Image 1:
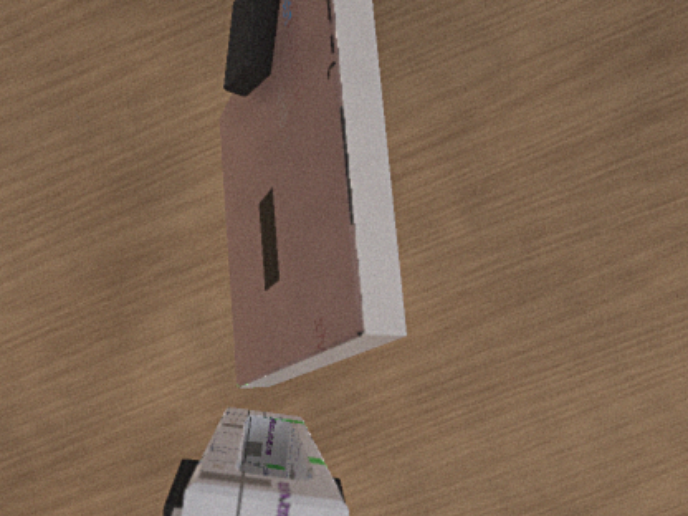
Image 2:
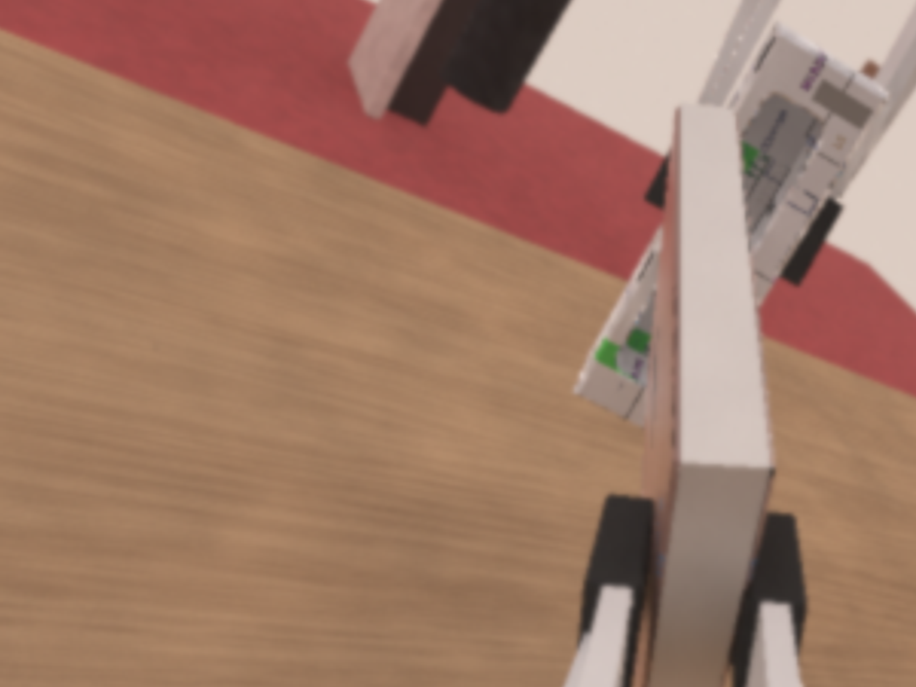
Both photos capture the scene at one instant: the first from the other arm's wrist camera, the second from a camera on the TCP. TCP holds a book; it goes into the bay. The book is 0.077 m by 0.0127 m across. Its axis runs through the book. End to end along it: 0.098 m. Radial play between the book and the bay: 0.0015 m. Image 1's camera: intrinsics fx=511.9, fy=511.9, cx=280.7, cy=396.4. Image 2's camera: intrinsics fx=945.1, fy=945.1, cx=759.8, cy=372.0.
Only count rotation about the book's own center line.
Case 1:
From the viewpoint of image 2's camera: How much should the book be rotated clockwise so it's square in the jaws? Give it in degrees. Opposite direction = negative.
0

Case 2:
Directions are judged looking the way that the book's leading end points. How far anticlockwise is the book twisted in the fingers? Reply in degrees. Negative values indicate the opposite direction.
0
